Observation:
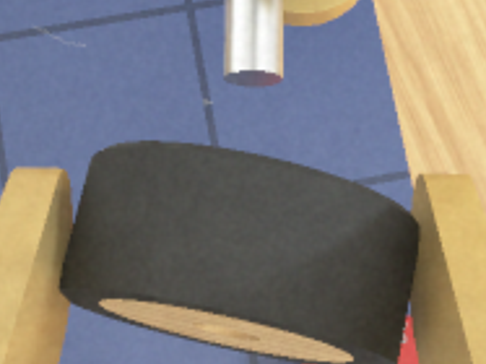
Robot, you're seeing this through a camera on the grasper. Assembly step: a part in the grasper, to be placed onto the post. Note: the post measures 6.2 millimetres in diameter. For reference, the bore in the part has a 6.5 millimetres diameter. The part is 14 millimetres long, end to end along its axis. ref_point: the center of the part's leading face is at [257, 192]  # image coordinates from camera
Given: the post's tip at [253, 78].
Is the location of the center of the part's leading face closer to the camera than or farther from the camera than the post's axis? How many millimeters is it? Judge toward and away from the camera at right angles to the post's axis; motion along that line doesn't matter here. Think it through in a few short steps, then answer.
Leading end at [257, 192], post at [253, 78]
Gap along the axis ≈ 13.2 mm
Pushed straight on, it lands at [259, 62]
Its miss has a component of 16.1 px closer to the camera
Scale that way ≈ 2.84 px/mm
Offset = 16.1 / 2.84 = 5.7 mm
Answer: closer, 5.7 mm

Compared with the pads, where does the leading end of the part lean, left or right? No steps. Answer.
right

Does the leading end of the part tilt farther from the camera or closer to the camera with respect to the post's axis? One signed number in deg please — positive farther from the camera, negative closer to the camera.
1

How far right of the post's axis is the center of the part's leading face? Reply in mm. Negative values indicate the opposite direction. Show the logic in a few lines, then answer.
Leading end at [257, 192], post at [253, 78]
Gap along the axis ≈ 13.2 mm
Pushed straight on, it lands at [259, 62]
Its miss has a component of 5.7 px right
Scale that way ≈ 9.78 px/mm
Offset = 5.7 / 9.78 = 0.6 mm
Answer: 0.6
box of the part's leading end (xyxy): [93, 137, 423, 239]
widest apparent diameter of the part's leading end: 338 px
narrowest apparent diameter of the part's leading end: 71 px
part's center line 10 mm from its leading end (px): [234, 293]
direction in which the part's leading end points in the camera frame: [0.21, -0.93, 0.31]
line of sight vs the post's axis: 73°
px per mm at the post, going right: 9.6
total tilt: 12°
